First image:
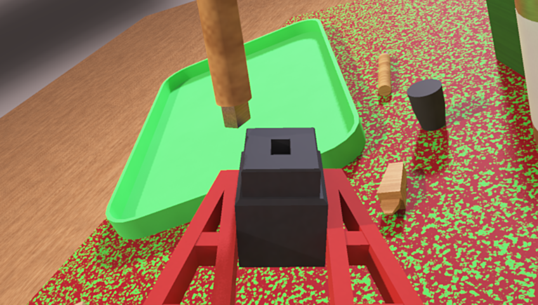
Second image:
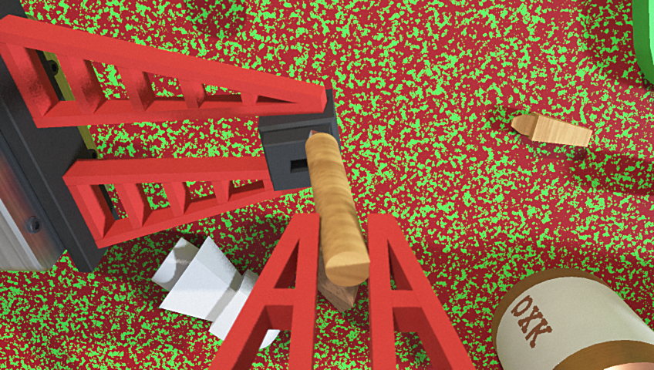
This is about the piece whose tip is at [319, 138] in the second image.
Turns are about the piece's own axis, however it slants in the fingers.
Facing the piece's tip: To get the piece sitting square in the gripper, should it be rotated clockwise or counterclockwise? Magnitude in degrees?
clockwise, 17.9°
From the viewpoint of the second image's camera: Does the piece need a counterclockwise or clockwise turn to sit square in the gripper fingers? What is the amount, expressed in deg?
counterclockwise, 17.9°
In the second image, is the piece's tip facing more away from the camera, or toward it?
away
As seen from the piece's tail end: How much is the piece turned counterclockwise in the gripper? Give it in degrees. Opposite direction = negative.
-17.9
